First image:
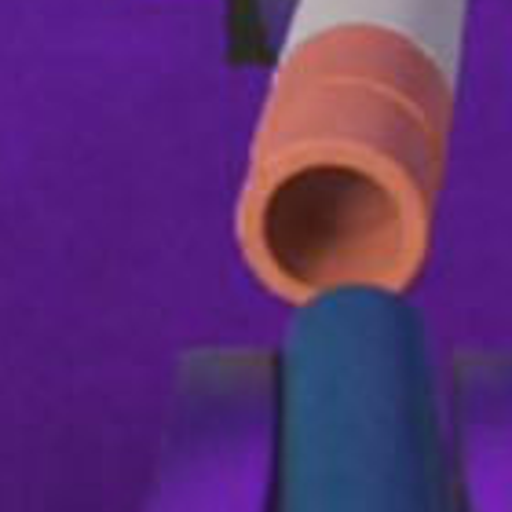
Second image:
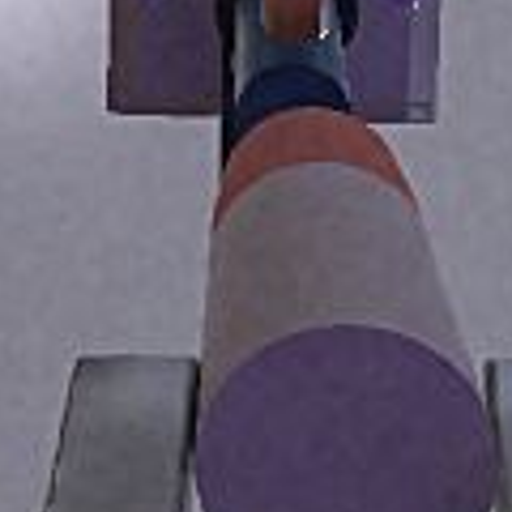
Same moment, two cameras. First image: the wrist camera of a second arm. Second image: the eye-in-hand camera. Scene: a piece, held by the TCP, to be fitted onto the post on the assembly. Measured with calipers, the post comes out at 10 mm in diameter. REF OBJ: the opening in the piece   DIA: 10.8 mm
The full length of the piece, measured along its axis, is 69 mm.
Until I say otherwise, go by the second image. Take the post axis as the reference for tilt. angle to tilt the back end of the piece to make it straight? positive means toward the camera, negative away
-6°

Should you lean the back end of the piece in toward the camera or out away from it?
away

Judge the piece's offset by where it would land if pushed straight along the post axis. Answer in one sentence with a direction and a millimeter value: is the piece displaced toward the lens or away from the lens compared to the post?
It is displaced 2 mm away from the lens.

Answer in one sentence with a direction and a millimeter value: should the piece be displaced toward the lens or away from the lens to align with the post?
It should be displaced 2 mm toward the lens.
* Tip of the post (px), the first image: (357, 347)
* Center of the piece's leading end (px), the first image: (332, 229)
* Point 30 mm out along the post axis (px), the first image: (348, 175)
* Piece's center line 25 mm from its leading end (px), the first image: (359, 109)
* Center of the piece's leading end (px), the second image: (312, 196)
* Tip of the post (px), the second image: (292, 119)
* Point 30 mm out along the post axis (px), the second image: (299, 232)
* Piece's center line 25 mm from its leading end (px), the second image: (321, 270)
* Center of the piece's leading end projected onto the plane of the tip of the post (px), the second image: (307, 135)
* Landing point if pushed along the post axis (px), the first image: (335, 330)
